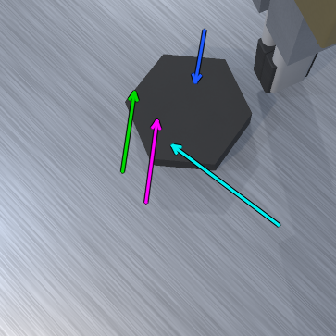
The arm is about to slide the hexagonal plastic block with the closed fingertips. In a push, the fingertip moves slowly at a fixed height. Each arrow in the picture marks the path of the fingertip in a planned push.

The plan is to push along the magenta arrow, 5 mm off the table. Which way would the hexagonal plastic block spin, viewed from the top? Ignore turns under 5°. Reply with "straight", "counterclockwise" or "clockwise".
clockwise
